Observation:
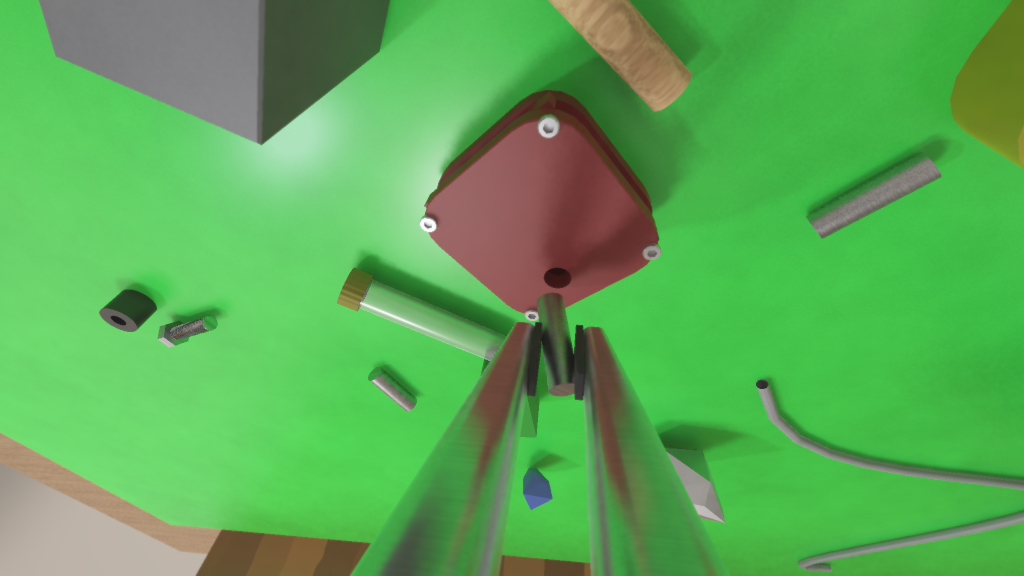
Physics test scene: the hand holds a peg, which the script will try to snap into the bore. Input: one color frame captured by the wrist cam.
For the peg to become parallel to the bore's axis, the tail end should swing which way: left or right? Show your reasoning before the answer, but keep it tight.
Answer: Tip at (549,300)
30 mm back along its center line: (562,381)
If it were straight, that would be at (544,371)
The difference has a component of 19.7 px right
At about 3.36 px/mm, that's 19.7 / 3.36 = 5.9 mm
Its tail end leans asin(5.9 / 30) = 11° that way, so its tip points left
=> left

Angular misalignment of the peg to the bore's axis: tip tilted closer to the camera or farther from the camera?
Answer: closer

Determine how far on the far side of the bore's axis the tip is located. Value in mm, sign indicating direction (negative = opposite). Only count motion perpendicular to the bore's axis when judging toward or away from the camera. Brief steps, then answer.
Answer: Tip at (549,300), bore at (557,278)
Gap along the axis ≈ 9.0 mm
Pushed straight in, it lands at (551,283)
Its miss has a component of 5.6 px farther from the camera
Scale that way ≈ 2.08 px/mm
Offset = 5.6 / 2.08 = 2.7 mm
=> 2.7

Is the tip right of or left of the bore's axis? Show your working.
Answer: Tip at (549,300), bore at (557,278)
Gap along the axis ≈ 9.0 mm
Pushed straight in, it lands at (551,283)
Its miss has a component of 5.7 px left
Scale that way ≈ 2.8 px/mm
Offset = 5.7 / 2.8 = 2.0 mm
=> left

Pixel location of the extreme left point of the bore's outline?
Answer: (543,277)

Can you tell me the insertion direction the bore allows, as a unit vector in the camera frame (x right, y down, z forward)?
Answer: [0.12, -0.68, 0.73]

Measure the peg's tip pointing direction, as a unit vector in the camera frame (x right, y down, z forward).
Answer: [-0.08, -0.80, 0.60]

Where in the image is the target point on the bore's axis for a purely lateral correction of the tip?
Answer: (556,295)

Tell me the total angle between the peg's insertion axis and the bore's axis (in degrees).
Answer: 15 degrees
